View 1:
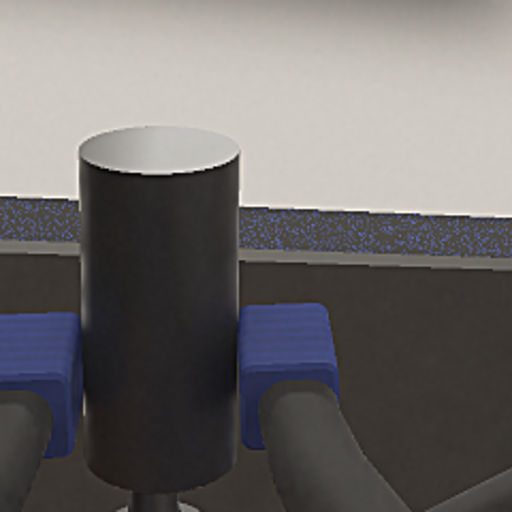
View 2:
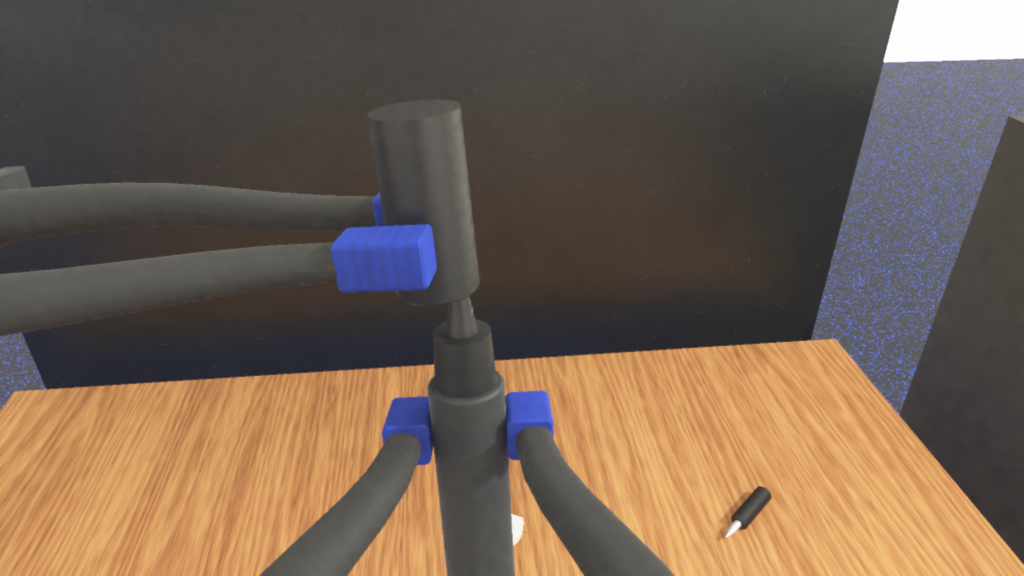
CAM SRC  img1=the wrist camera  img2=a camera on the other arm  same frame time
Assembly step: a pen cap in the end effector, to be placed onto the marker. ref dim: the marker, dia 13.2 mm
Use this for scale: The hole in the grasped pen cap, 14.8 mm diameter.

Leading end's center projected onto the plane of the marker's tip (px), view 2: (439, 298)

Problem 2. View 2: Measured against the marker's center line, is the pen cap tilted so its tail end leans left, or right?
Left

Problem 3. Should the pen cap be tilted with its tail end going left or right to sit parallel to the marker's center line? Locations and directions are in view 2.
Right
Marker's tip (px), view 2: (459, 295)

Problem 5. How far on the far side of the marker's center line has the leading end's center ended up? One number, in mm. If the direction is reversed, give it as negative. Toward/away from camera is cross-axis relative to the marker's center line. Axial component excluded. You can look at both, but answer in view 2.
-1

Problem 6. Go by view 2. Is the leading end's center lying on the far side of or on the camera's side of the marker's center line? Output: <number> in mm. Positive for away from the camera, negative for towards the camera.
-1
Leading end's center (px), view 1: (161, 456)
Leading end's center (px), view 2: (438, 286)
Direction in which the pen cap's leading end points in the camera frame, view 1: [-0.01, 0.97, 0.26]

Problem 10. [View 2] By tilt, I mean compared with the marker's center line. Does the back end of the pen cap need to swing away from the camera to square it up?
Yes

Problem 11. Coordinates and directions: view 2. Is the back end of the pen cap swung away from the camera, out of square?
No
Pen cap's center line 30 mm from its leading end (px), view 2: (417, 138)
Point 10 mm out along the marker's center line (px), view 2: (455, 249)
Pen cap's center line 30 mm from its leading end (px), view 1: (159, 196)
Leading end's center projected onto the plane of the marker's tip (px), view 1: (162, 477)
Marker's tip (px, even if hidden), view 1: (151, 461)
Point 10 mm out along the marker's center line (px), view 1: (147, 378)

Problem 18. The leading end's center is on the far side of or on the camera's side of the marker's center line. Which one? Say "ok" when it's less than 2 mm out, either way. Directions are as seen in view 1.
Camera's side

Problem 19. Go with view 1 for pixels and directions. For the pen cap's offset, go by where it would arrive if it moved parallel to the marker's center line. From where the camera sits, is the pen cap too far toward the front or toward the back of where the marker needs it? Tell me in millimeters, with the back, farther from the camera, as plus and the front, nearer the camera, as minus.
-4 mm
